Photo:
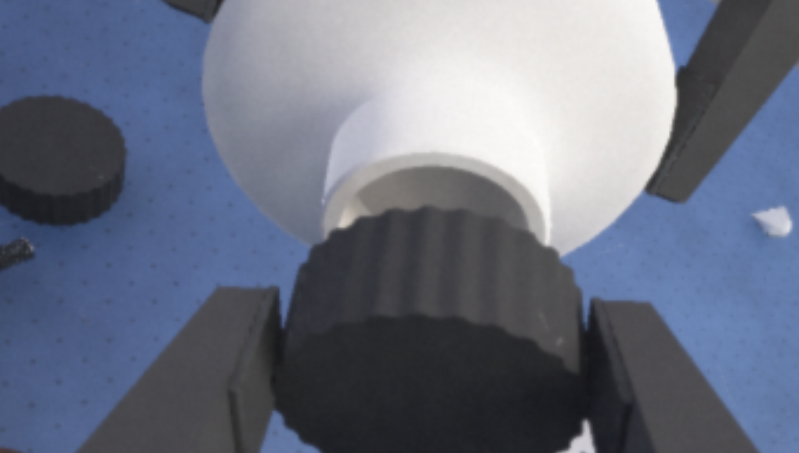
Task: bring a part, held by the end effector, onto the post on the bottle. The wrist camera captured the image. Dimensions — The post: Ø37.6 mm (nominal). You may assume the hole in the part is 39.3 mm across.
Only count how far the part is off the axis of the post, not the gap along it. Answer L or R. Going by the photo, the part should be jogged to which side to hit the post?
L
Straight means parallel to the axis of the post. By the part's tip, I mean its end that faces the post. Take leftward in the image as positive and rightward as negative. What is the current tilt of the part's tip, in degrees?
-2°
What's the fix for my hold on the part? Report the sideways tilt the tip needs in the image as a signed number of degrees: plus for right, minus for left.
-2°
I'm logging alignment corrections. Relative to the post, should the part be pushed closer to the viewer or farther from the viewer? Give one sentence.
It should be pushed closer to the viewer.
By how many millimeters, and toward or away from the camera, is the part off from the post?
2.1 mm away from the camera.
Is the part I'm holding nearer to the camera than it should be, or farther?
It's farther than it should be.
